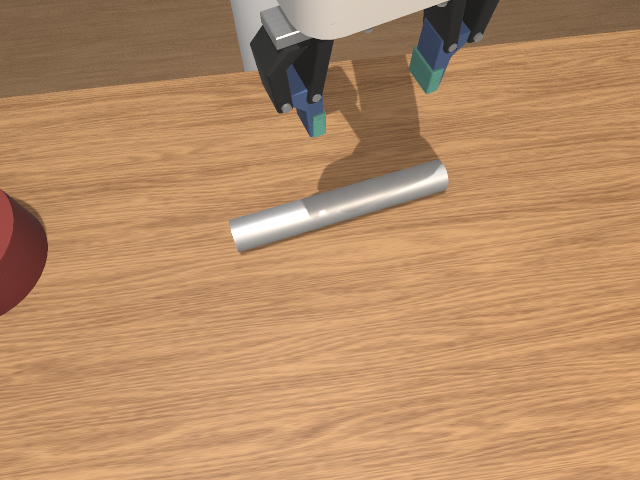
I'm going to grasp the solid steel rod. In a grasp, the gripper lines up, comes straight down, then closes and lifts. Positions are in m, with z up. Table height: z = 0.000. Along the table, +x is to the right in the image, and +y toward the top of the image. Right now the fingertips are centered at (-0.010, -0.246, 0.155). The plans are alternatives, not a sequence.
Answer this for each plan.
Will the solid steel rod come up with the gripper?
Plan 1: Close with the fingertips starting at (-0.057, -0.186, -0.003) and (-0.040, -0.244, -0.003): No.
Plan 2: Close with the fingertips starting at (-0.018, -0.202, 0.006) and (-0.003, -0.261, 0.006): Yes.
